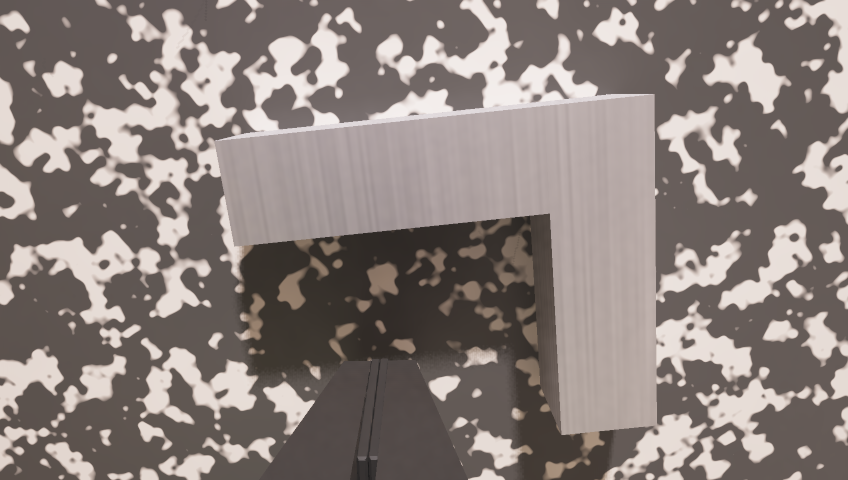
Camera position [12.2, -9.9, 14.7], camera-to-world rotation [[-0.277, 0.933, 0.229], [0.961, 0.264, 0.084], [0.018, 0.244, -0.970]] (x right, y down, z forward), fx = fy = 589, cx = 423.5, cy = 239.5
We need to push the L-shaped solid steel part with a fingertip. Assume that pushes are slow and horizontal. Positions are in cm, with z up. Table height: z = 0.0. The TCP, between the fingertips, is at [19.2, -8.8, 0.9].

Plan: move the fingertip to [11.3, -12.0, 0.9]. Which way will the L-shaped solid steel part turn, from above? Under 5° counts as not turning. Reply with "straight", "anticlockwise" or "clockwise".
clockwise

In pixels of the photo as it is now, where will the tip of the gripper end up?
[331, 25]

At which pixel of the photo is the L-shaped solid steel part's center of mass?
[496, 219]

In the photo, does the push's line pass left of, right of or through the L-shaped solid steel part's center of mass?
Left of it

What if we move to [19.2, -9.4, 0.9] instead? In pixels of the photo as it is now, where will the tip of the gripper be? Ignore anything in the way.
[358, 371]
